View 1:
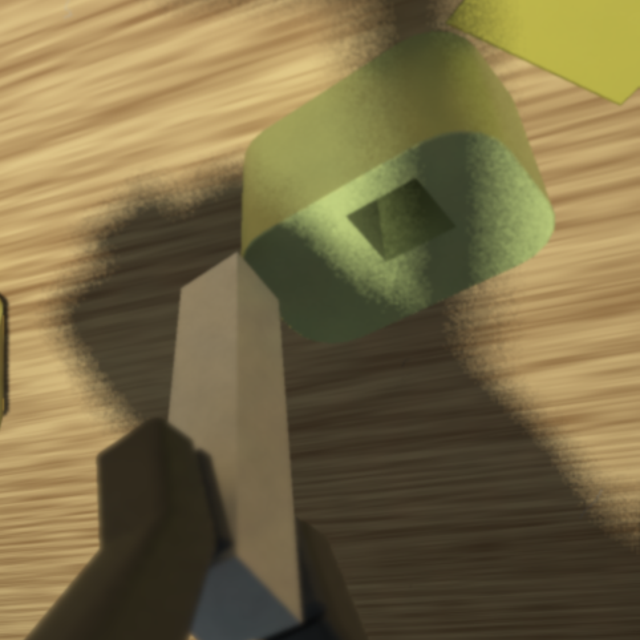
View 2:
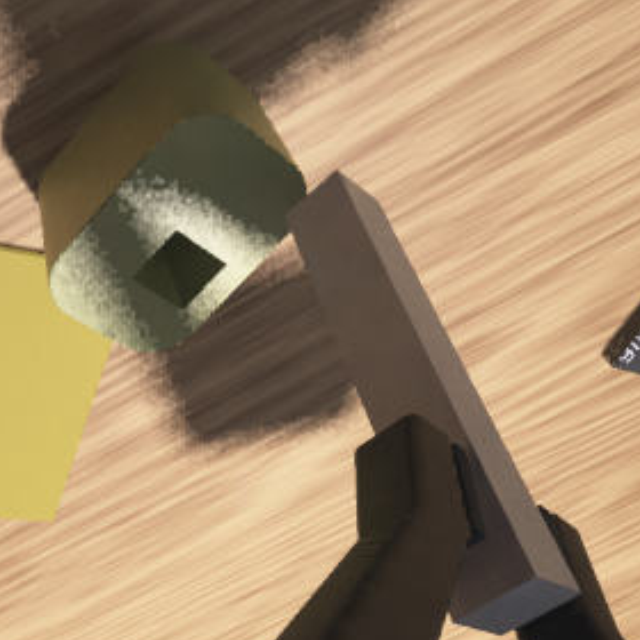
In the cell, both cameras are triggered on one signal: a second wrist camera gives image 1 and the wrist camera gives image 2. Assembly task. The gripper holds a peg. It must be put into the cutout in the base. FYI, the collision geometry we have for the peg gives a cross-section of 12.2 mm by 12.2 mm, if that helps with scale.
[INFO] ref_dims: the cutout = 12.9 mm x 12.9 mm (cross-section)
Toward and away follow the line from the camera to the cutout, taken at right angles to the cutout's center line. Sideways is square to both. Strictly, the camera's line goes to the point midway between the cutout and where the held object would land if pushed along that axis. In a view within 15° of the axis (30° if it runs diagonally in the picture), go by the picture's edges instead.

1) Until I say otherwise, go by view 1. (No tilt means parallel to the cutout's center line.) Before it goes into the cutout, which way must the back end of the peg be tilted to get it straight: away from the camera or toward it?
The back end must be tilted 12° away from the camera.
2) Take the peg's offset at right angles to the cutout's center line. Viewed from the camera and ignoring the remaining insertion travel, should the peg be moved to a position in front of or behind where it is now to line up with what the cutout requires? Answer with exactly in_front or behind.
in_front
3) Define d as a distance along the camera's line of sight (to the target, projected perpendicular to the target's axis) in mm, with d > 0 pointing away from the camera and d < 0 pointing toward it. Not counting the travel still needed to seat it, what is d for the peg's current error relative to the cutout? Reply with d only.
6.8
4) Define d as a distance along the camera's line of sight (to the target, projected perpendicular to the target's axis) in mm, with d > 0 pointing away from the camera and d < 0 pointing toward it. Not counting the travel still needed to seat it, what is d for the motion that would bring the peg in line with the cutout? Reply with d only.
-6.8
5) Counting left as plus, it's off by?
29.2 mm
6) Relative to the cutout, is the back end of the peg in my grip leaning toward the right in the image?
Yes
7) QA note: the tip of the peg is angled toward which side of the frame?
Left
